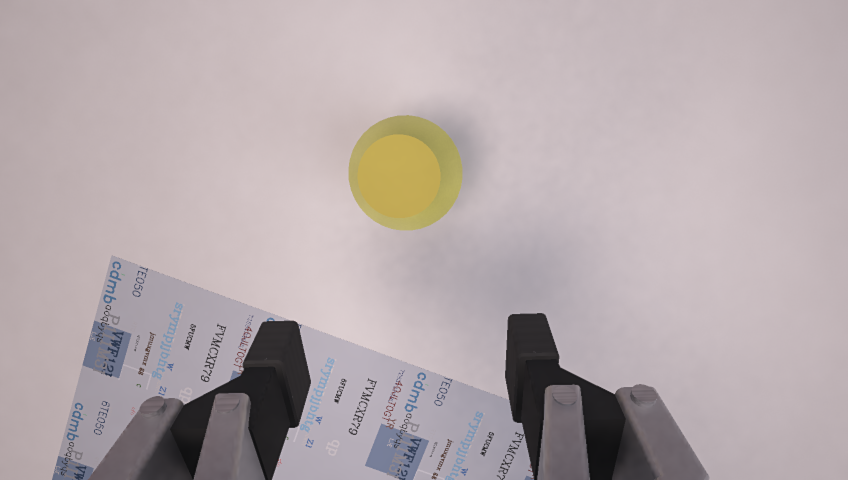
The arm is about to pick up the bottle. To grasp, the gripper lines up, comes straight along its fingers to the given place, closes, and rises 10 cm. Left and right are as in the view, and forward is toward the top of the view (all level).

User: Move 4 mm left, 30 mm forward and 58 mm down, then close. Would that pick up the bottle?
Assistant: Yes.
